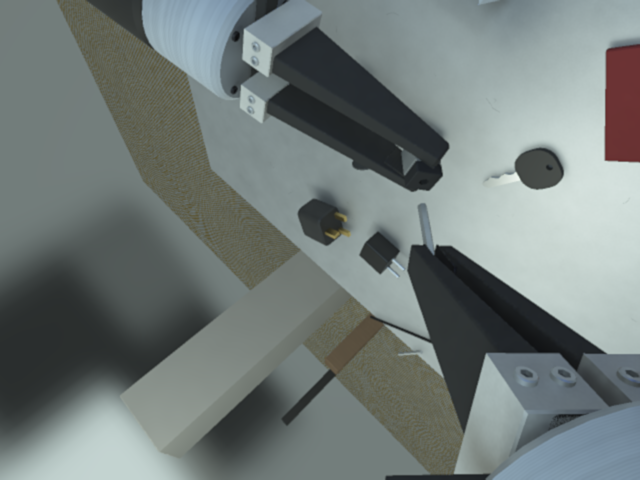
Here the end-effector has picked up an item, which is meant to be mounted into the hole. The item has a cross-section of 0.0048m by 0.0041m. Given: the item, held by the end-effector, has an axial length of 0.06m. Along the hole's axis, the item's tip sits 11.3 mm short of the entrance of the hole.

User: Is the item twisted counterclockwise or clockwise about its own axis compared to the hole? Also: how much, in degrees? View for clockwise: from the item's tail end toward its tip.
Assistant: Can't tell exactly from this view: somewhere between 45° clockwise and 0°. A closer look or another angle would help.
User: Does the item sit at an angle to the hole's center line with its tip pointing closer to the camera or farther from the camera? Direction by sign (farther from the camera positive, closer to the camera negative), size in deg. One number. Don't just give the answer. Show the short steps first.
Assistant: Tip at (422,205)
20 mm back along its center line: (427,237)
If it were straight, that would be at (426,241)
The difference has a component of 3.1 px closer to the camera
At about 0.88 px/mm, that's 3.1 / 0.88 = 3.5 mm
Its tail end leans asin(3.5 / 20) = 10° that way, so its tip points farther from the camera
=> +10
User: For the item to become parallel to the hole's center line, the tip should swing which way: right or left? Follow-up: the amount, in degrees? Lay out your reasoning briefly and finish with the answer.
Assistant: Tip at (422,205)
20 mm back along its center line: (427,237)
If it were straight, that would be at (426,241)
The difference has a component of 1.2 px right
At about 2.16 px/mm, that's 1.2 / 2.16 = 0.6 mm
Its tail end leans asin(0.6 / 20) = 2° that way, so its tip points left
=> right, 2°
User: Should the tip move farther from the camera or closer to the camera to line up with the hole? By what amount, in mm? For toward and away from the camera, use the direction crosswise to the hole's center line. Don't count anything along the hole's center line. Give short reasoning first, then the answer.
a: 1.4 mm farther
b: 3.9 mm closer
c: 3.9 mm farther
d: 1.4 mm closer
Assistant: Tip at (422,205), hole at (423,182)
Gap along the axis ≈ 11.3 mm
Pushed straight in, it lands at (419,186)
Its miss has a component of 4.1 px farther from the camera
Scale that way ≈ 1.06 px/mm
Offset = 4.1 / 1.06 = 3.9 mm
=> b
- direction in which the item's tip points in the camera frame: [0.02, -0.81, 0.59]
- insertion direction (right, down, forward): [0.00, -0.90, 0.44]
